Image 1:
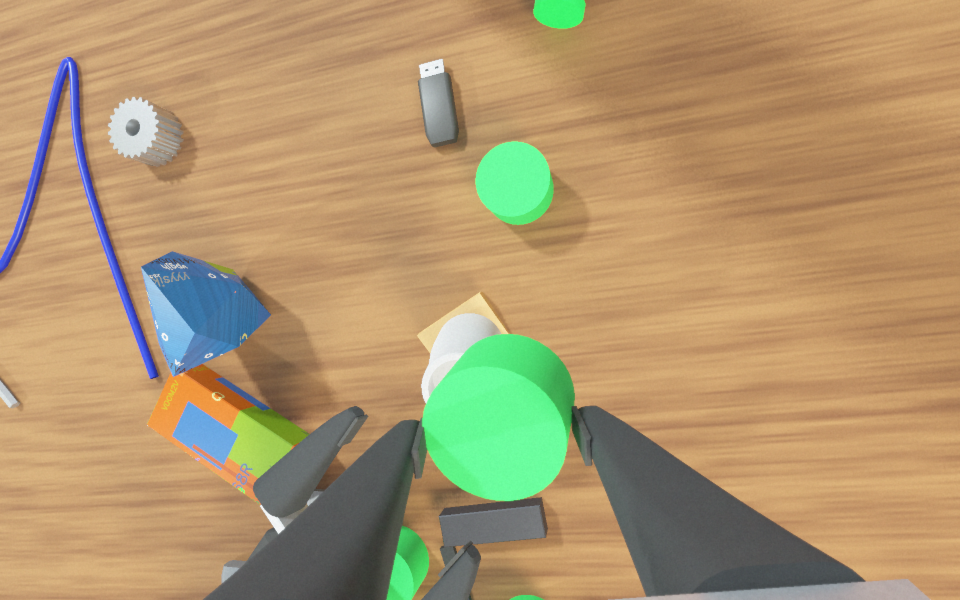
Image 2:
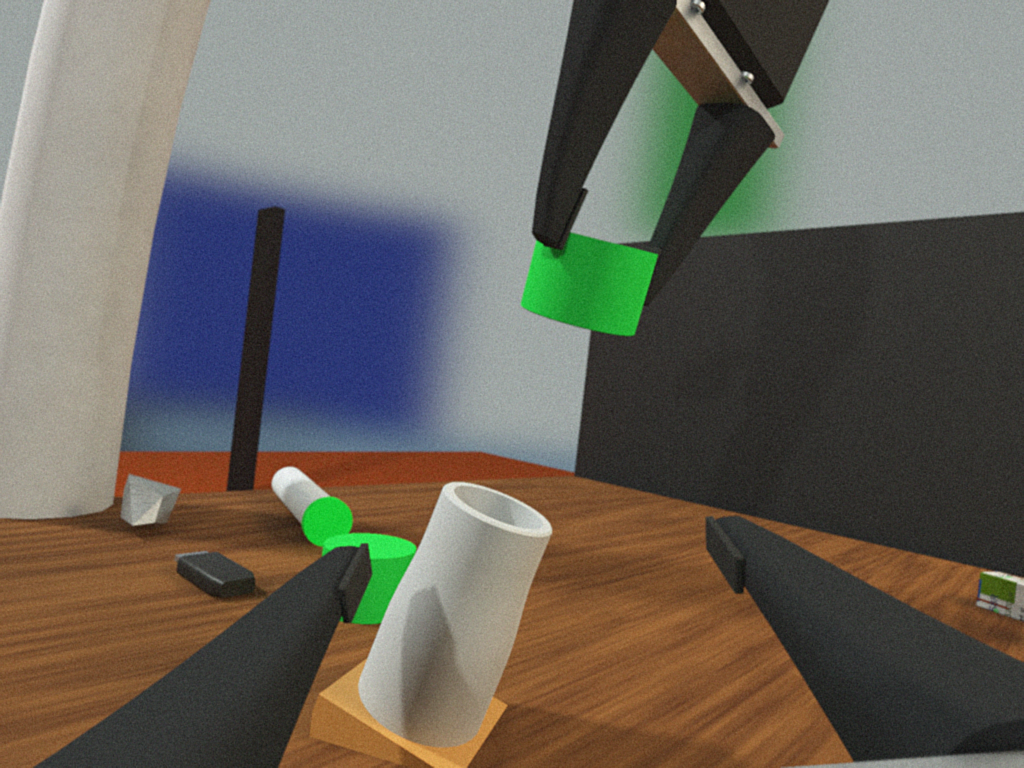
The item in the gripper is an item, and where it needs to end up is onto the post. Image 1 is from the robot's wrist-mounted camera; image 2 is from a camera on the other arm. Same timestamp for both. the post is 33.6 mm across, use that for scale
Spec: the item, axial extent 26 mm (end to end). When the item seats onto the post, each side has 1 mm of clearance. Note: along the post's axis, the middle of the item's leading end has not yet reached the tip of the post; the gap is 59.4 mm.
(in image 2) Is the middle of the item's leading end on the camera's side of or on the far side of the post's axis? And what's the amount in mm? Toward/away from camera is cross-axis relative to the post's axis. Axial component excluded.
Far side, 33.5 mm
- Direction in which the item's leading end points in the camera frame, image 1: [0.26, -0.25, 0.93]
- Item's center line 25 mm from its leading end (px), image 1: [493, 433]
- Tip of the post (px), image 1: [458, 389]
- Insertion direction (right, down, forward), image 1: [0.06, -0.22, 0.97]

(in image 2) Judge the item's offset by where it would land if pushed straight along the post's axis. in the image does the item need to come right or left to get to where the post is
left

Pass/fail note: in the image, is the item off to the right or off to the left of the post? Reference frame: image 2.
Off to the right
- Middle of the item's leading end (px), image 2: [577, 319]

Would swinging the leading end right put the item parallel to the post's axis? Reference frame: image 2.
No

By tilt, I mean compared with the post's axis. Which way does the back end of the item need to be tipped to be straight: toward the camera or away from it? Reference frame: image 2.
The back end needs to be tipped away from the camera.

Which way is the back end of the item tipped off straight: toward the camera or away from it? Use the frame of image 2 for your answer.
The back end is tipped toward the camera.
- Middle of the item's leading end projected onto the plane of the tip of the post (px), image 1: [511, 337]
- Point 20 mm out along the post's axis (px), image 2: [524, 442]
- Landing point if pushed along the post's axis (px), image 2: [510, 483]
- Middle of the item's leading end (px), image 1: [511, 392]
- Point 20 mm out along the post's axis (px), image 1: [453, 408]
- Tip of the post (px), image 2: [498, 506]
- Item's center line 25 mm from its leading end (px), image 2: [597, 244]
